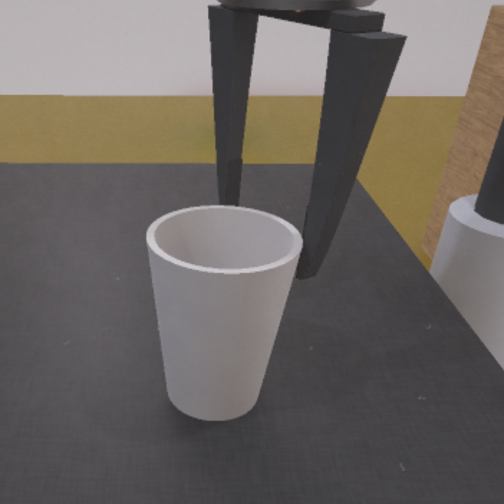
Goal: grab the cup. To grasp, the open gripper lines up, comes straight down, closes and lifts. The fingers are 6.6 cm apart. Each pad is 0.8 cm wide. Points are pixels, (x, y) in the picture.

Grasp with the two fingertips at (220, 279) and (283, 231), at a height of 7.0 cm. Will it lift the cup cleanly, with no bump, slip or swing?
Yes
